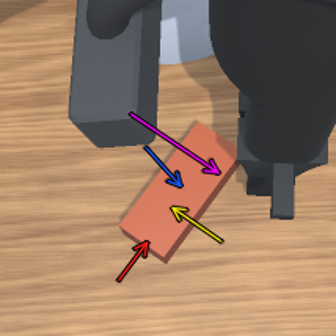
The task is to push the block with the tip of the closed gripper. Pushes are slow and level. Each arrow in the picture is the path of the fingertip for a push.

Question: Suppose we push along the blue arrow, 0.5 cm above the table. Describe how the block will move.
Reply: It slides, and turns clockwise by about 20° (seen from above).
